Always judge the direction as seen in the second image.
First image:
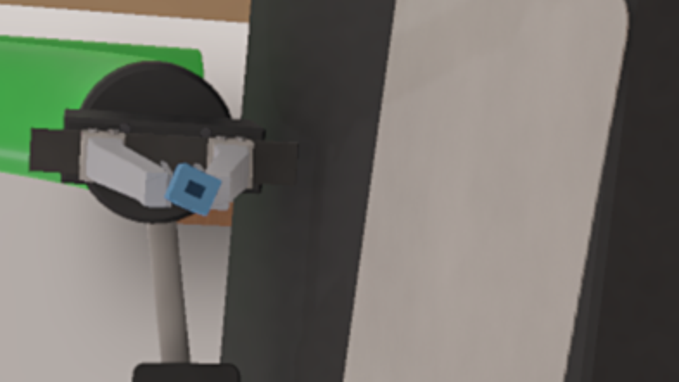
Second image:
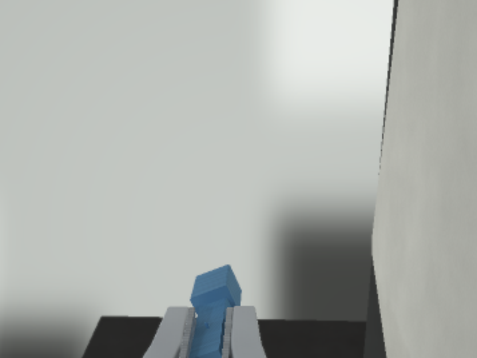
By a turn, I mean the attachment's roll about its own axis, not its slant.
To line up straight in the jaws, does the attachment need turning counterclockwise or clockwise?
clockwise
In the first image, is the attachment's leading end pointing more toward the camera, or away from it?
toward
